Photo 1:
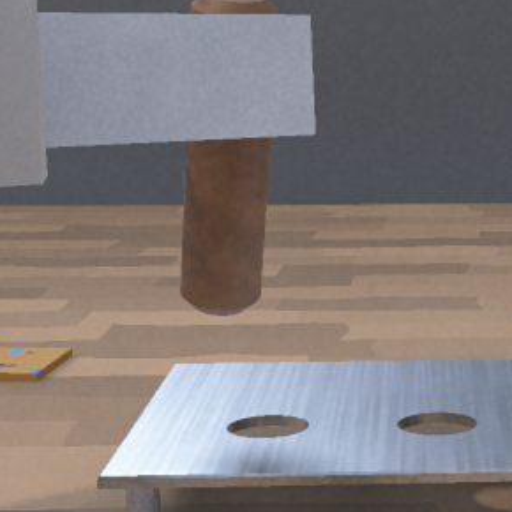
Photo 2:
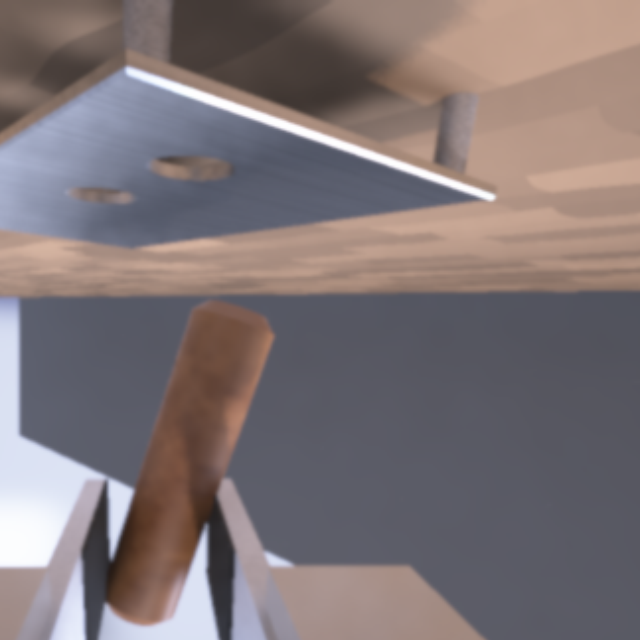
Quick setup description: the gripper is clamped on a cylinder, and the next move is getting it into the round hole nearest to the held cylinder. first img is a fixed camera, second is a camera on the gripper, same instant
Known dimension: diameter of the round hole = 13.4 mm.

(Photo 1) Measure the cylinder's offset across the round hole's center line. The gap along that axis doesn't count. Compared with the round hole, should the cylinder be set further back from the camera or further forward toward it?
Further forward
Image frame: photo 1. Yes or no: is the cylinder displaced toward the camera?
No
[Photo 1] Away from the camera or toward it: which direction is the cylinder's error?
Away from the camera.
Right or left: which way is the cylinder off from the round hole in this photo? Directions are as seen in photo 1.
It's off to the left.
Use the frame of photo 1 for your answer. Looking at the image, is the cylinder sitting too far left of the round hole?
Yes
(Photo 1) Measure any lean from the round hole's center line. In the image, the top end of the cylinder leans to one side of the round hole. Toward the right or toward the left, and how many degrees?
Toward the right, 4°
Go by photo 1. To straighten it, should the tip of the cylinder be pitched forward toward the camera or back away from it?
The tip should be pitched forward toward the camera.
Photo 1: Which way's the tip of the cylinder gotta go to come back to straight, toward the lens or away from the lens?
Toward
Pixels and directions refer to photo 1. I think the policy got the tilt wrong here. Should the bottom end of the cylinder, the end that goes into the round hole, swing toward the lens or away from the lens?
toward
